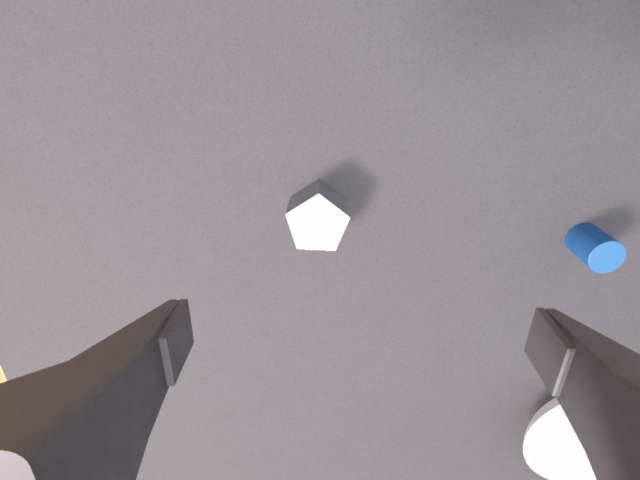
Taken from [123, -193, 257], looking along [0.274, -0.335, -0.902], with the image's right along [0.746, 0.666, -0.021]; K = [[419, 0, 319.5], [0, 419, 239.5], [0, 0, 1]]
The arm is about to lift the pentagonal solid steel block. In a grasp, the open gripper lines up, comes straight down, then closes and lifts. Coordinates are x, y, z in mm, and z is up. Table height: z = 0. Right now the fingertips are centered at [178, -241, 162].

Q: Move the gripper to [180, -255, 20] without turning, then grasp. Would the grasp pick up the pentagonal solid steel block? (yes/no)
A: no

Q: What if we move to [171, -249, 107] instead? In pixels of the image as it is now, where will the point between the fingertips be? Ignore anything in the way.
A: [324, 242]

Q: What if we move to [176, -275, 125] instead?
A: [289, 315]

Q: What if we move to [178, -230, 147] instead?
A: [382, 272]

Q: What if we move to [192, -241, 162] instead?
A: [394, 352]
